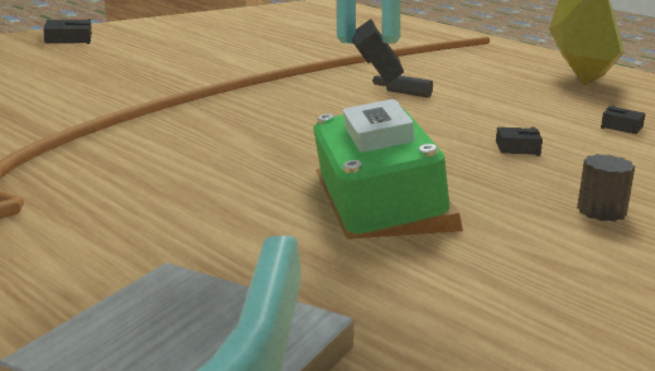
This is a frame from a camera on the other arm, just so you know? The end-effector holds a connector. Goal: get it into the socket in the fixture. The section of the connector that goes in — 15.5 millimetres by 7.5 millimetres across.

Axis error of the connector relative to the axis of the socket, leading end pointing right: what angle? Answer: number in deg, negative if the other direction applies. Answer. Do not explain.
27

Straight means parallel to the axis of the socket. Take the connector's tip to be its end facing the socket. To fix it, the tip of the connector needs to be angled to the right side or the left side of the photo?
It needs to be angled to the left side.

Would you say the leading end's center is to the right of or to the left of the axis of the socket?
right

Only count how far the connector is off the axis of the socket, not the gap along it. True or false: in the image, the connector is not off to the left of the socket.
True

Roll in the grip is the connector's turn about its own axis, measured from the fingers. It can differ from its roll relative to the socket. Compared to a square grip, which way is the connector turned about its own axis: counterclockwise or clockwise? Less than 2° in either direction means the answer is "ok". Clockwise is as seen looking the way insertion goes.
counterclockwise

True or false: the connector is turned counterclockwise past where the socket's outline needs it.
False

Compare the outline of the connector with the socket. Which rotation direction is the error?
Clockwise

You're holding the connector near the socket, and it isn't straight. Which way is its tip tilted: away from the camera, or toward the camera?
away

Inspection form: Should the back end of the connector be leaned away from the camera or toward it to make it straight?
The back end should be leaned 4° away from the camera.

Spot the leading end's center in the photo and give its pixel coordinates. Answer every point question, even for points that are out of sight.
(393, 71)

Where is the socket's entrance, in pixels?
(376, 115)

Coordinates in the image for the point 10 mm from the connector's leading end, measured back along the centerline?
(376, 49)

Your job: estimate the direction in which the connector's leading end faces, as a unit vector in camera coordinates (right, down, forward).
[0.54, 0.71, 0.45]

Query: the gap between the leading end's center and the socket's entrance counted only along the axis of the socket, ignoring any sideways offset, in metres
0.015

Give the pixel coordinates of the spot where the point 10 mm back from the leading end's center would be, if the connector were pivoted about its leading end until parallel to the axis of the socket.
(389, 44)

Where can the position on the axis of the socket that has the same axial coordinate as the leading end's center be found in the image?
(370, 74)

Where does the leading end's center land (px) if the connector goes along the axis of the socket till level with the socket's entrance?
(398, 112)

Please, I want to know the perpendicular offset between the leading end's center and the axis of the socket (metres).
0.008
